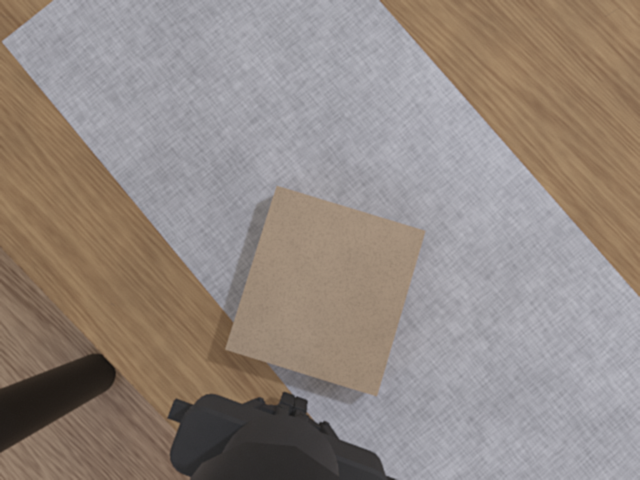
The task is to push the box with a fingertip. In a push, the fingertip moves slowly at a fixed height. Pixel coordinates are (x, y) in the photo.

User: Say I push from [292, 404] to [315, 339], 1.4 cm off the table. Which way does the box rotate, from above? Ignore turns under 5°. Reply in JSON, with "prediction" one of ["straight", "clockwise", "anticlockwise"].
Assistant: {"prediction": "straight"}
